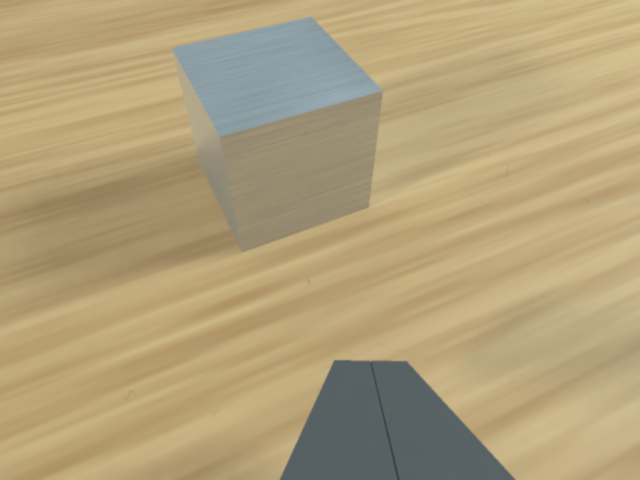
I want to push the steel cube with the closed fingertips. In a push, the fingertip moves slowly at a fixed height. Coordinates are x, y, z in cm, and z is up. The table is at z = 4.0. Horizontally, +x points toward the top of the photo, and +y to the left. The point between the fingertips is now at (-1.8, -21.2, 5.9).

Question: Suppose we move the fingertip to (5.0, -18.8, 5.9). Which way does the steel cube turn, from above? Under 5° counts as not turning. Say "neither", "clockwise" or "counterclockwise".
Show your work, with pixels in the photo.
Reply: The push goes from (368, 385) to (270, 161).
In the photo, it goes mostly up.
The center of mass is at (277, 133). Projected to the push's height, it's at (277, 139).
The push's line passes left of the center of mass.
Pushing up, left of the center of mass, turns it clockwise.
Answer: clockwise
